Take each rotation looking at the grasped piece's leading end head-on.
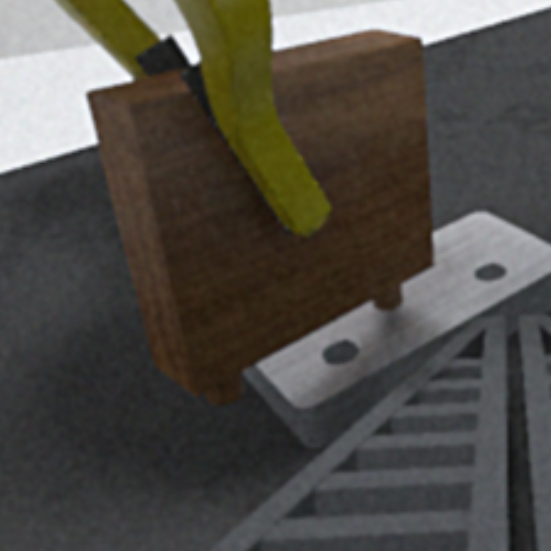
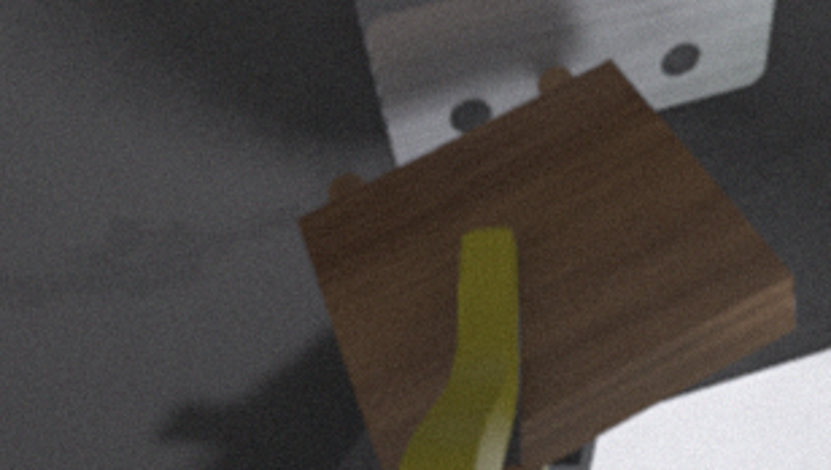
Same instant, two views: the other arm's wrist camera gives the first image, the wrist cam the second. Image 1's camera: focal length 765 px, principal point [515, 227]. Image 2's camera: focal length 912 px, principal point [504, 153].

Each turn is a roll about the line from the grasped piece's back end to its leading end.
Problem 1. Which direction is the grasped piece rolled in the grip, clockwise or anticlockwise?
clockwise
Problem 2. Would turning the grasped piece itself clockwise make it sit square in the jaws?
no
